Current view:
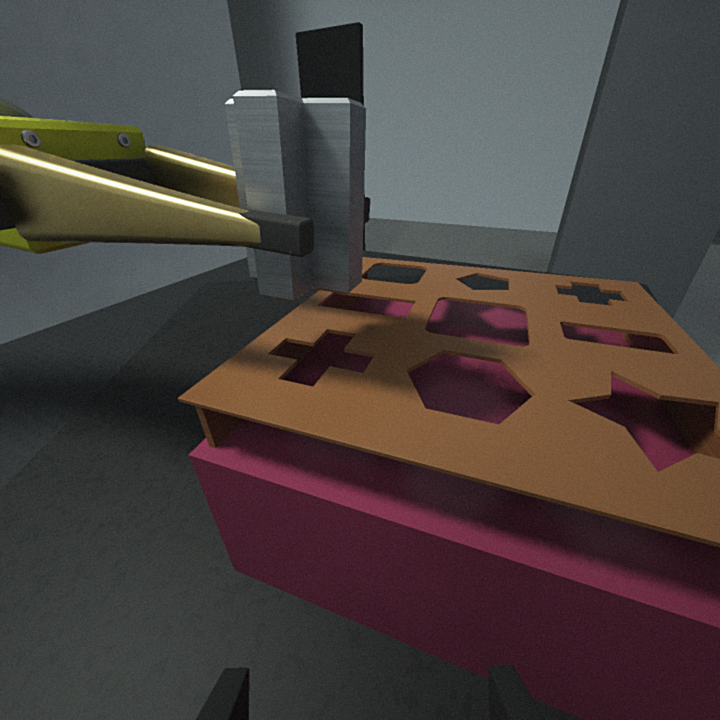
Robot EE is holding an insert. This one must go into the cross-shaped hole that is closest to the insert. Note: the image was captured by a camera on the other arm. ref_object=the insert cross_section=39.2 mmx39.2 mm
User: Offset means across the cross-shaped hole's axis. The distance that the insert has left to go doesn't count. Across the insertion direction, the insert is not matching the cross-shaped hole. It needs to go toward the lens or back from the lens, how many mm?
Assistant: Toward the lens, 6 mm.

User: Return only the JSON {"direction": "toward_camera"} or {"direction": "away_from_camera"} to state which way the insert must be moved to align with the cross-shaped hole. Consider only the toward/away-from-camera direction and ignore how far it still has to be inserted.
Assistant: {"direction": "toward_camera"}

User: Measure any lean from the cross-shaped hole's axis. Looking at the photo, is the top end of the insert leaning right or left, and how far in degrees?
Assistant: Right, 2°

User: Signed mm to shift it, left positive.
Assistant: -3 mm

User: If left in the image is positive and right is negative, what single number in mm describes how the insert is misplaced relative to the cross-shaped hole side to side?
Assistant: +3 mm
